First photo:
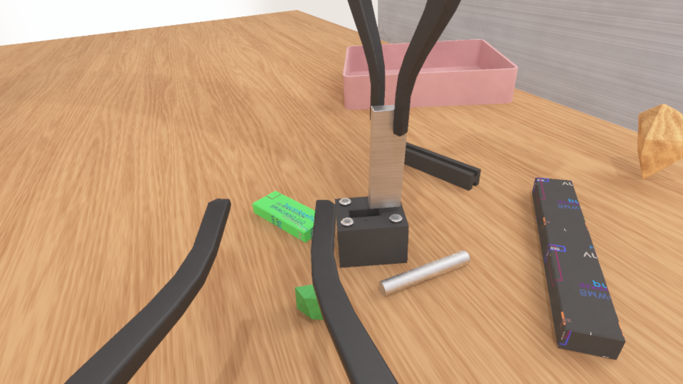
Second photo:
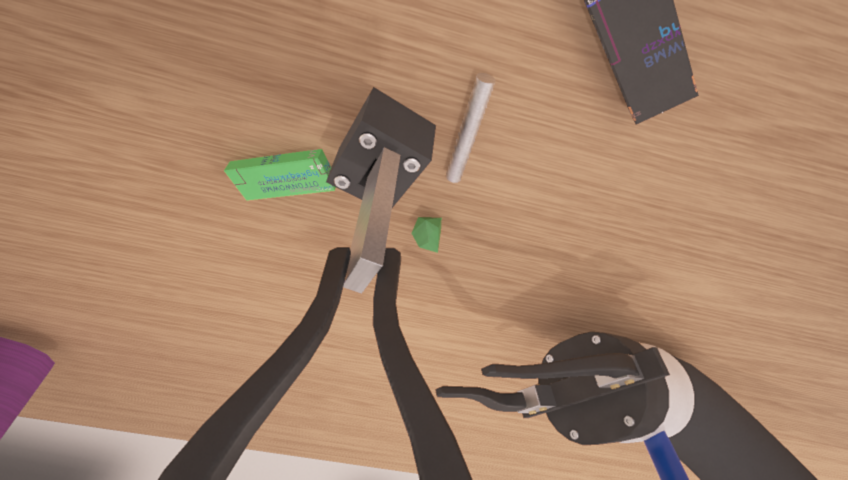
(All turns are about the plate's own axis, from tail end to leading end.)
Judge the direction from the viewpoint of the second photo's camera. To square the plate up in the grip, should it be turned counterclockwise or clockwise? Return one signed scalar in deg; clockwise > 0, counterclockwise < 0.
-31

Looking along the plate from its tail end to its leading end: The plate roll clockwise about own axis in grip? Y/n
yes

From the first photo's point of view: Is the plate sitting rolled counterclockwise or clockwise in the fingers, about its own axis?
clockwise
